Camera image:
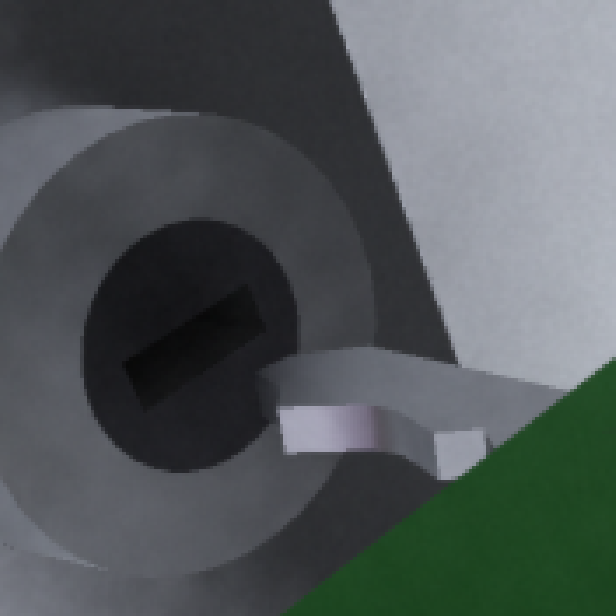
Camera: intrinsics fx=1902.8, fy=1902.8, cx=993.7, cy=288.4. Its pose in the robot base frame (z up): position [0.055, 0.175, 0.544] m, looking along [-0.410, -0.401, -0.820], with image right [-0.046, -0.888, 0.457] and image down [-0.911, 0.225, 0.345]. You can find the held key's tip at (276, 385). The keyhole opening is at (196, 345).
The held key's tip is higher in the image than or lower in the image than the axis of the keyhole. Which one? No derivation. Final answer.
lower

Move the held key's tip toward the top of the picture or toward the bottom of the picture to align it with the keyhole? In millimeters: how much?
1.5 mm up

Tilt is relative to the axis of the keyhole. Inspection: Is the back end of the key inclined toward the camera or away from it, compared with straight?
The back end is inclined 2.8° away from the camera.

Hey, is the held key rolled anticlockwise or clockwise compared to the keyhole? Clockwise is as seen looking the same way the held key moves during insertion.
clockwise

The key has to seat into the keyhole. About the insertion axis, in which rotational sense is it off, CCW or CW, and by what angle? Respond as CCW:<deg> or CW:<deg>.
CW:10.2

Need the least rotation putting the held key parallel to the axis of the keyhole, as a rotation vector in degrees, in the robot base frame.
[-1, 4, 2]

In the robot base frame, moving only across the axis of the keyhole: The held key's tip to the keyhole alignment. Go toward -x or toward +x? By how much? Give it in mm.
2.1 mm +x

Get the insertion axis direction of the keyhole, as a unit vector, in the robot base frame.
[-0.08, 0.56, -0.83]

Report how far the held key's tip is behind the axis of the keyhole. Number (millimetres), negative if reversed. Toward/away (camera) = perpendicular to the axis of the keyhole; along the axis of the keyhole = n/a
1.5

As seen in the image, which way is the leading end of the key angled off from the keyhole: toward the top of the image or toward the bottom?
top

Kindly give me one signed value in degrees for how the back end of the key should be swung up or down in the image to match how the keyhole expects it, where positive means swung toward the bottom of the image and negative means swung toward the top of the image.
-3.3°

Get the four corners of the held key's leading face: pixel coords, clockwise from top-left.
(254, 371), (290, 355), (297, 398), (262, 415)

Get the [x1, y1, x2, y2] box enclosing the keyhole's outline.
[121, 282, 265, 411]

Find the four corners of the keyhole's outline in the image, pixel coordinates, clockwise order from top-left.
(121, 362), (246, 282), (265, 329), (143, 411)

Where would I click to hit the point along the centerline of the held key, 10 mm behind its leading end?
(407, 417)

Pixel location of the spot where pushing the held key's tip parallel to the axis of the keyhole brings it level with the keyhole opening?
(212, 375)

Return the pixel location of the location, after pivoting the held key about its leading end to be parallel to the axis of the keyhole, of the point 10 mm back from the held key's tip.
(403, 405)
